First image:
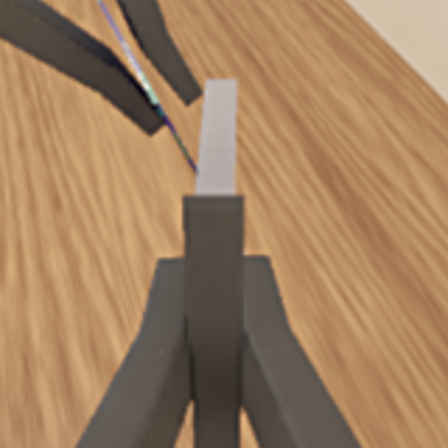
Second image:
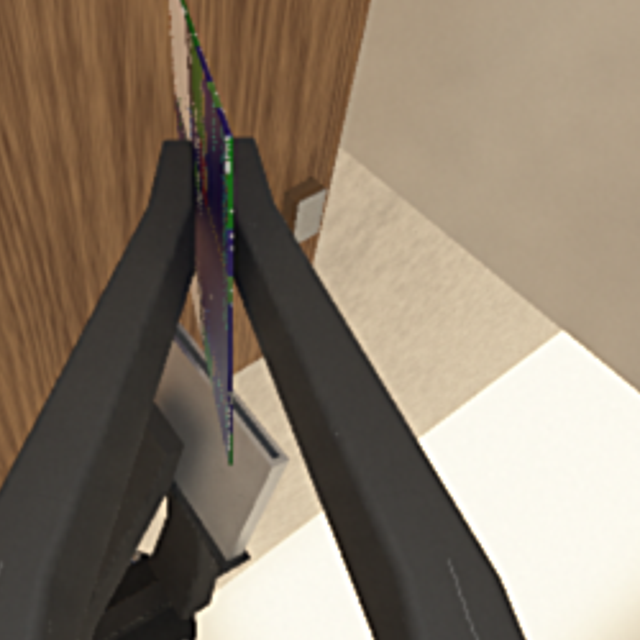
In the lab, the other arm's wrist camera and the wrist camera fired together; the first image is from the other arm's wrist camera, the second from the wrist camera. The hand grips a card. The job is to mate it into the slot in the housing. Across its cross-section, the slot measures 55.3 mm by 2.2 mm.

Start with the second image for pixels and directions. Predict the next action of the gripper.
Swing the card's tail end 13° right and 14° farther from the camera, pivoting on its tip. Roll it 24° counterclockwise, as seen from its tail end. Move the card 0.6 mm farther from the camera. Then slide it straight in.

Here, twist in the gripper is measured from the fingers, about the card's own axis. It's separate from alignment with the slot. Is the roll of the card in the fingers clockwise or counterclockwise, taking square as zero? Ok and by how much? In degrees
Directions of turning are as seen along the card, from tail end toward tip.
10° counterclockwise
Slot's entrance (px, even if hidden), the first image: (222, 225)
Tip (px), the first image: (220, 213)
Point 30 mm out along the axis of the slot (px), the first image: (225, 145)
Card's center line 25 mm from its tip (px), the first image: (185, 152)
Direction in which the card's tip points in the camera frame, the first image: [0.25, 0.62, -0.74]
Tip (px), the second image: (207, 356)
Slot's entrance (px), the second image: (204, 365)
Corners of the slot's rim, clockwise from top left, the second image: (142, 292), (149, 290), (280, 455), (272, 459)
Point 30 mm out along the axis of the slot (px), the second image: (238, 269)
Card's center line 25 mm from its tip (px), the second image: (204, 288)
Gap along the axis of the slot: 3.5 mm
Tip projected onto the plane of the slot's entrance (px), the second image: (203, 367)
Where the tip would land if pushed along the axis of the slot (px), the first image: (219, 224)
